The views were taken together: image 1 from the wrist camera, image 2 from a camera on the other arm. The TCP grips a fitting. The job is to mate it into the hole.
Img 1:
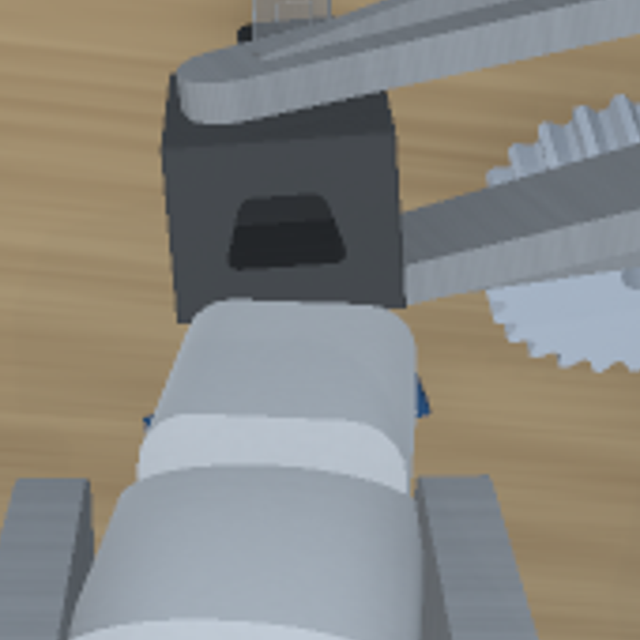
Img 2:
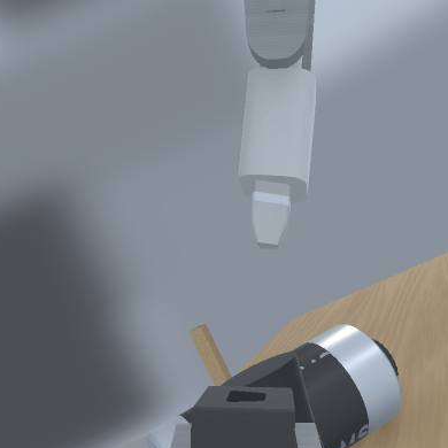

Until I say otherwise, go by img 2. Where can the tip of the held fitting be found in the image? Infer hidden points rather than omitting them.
[268, 246]

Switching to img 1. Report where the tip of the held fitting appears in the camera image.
[312, 326]

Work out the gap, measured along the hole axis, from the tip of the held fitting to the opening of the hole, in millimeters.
29 mm

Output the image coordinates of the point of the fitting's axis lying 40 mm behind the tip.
[254, 583]

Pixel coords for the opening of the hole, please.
[285, 231]

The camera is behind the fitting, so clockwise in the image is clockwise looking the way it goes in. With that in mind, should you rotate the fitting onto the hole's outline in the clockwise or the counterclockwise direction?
Rotate it in the counterclockwise direction.

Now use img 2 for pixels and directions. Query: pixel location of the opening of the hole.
[246, 396]

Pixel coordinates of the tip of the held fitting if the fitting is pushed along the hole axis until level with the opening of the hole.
[266, 398]

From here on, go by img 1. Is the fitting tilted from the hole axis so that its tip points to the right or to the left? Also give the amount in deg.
Right, 7°

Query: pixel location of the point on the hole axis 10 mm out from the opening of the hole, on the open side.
[287, 275]

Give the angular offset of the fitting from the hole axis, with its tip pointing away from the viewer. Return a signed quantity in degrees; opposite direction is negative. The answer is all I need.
4

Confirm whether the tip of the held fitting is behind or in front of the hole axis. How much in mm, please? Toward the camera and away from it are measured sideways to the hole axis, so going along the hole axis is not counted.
In front, 4 mm

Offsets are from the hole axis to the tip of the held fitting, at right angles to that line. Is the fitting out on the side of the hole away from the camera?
No

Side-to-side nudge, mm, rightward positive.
-2 mm

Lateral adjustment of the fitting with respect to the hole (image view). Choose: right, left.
Left

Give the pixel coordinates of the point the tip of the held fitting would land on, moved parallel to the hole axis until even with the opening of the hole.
[302, 192]

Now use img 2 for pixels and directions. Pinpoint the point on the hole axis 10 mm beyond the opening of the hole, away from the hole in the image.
[247, 344]

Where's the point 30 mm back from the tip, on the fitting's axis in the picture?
[282, 93]

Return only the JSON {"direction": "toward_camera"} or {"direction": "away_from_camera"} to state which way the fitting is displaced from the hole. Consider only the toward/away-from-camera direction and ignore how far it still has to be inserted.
{"direction": "toward_camera"}

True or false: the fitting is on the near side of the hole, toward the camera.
True
